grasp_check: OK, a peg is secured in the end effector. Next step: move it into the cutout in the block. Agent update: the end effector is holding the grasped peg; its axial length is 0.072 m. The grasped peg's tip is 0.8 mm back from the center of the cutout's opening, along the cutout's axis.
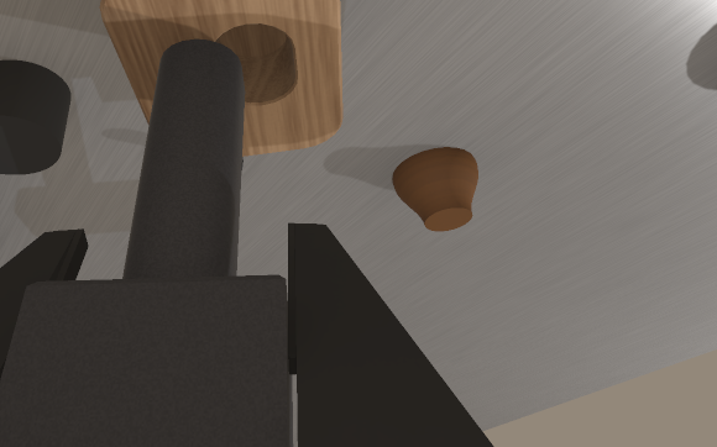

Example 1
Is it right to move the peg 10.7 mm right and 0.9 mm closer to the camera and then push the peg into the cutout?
Not yet. Swing the peg's rear end 5 degrees right, pivoting on its tip. Turn it 3 degrees counterclockwise, as seen from its rear end. Then make that move, and push it straight in.
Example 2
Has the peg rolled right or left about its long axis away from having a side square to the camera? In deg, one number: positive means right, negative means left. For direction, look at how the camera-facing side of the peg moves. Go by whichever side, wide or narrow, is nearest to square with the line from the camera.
-12
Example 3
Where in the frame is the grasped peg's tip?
(204, 75)
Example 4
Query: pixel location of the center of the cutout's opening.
(255, 67)
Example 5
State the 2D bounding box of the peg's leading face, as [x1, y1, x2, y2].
[167, 39, 239, 107]
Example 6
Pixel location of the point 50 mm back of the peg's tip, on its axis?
(178, 319)
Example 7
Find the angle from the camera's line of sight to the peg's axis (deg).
50 degrees
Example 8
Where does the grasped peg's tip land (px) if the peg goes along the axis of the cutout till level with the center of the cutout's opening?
(204, 72)
